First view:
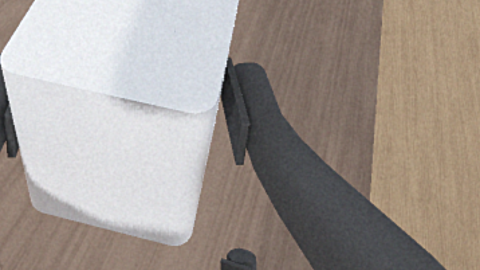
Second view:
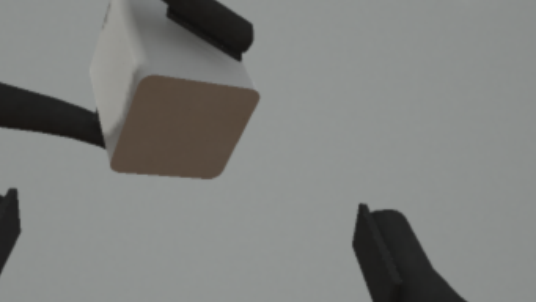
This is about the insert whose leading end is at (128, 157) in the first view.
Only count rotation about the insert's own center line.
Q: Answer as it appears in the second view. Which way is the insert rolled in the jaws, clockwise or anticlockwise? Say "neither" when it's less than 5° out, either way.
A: anticlockwise
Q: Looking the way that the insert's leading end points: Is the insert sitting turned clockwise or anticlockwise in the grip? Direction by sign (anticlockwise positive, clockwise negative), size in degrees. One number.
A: -13.9
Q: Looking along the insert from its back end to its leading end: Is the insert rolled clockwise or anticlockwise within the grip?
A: clockwise
